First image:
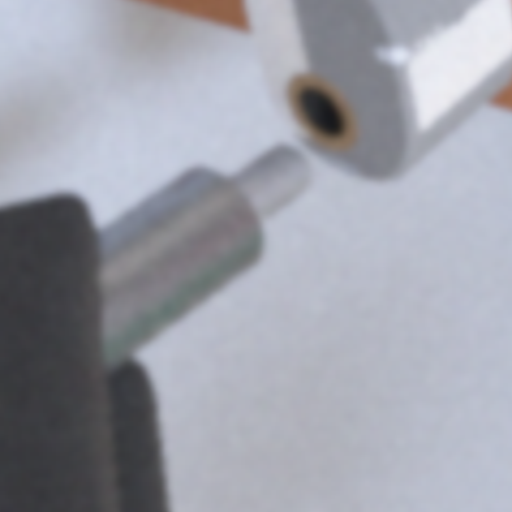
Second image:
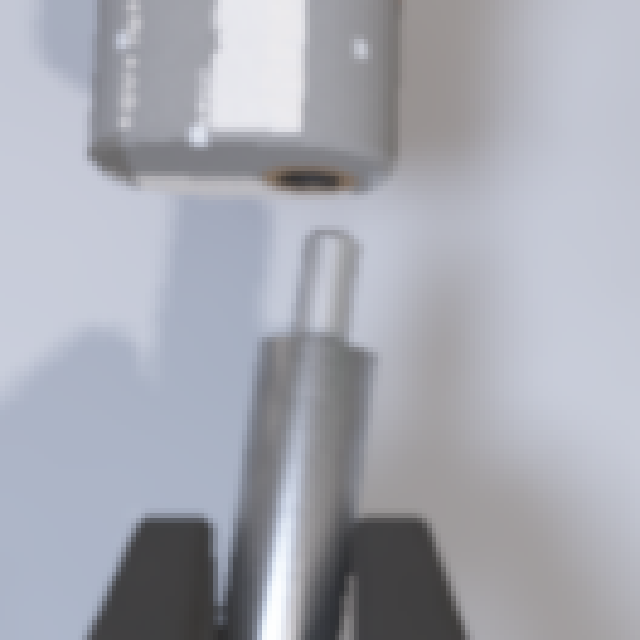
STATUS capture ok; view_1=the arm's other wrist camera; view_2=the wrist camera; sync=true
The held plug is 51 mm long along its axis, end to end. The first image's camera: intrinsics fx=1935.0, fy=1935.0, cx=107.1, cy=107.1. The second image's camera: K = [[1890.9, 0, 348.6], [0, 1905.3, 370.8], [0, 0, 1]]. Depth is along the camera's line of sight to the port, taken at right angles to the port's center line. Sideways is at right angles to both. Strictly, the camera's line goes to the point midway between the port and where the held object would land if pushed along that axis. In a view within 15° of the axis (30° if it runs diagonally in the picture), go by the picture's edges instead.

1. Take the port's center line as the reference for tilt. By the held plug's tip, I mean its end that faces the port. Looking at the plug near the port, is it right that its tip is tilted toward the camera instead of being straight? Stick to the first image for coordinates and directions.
No
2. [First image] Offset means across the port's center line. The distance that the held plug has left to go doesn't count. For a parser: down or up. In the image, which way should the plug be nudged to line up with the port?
up
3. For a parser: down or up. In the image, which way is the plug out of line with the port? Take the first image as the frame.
down
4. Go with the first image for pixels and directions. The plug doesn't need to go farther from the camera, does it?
No, it doesn't.
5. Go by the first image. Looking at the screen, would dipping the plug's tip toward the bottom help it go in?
No
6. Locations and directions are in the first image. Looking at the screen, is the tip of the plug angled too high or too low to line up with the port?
Too low
